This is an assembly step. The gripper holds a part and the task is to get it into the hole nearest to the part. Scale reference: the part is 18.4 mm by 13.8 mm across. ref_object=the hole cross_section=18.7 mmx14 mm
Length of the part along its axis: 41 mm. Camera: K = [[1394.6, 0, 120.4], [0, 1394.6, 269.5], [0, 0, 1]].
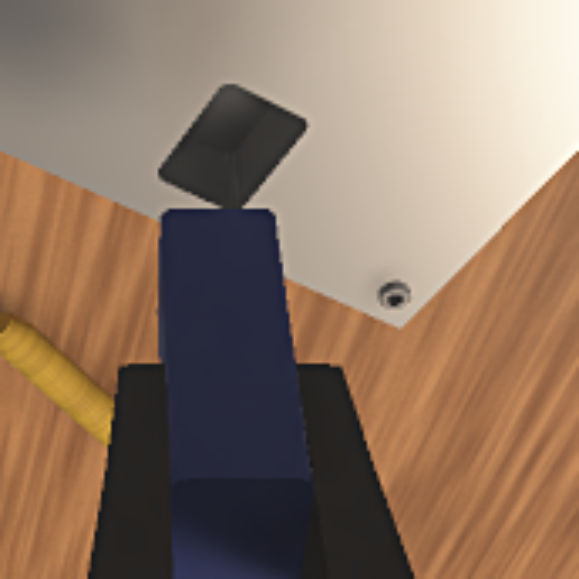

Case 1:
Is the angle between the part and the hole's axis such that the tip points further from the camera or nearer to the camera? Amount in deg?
0°
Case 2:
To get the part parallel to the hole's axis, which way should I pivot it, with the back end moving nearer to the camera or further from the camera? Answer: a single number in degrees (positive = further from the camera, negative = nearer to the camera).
0
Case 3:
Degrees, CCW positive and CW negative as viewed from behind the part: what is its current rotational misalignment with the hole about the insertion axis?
30°
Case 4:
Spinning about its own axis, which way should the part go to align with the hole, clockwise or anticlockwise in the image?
It should go clockwise.
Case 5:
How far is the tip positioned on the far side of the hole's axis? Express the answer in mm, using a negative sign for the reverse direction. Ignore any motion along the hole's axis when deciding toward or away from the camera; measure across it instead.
-2.6
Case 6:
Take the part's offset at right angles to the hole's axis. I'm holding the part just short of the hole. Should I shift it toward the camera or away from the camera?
I should shift it away from the camera.
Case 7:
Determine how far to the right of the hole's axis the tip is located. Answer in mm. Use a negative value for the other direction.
-3.6
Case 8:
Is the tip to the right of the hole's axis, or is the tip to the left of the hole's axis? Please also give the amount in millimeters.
3.6 mm left
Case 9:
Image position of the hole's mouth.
[231, 150]
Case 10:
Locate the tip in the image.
[214, 266]
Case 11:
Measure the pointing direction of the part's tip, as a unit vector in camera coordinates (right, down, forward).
[-0.01, -0.67, 0.75]
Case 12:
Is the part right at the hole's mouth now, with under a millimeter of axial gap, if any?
no
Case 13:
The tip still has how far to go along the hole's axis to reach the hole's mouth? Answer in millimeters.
26.4 mm
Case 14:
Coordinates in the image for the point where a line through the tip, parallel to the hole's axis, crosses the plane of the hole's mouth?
[203, 137]
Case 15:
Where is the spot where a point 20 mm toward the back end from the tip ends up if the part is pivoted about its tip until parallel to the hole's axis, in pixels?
[224, 386]
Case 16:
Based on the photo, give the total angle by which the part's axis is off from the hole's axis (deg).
0
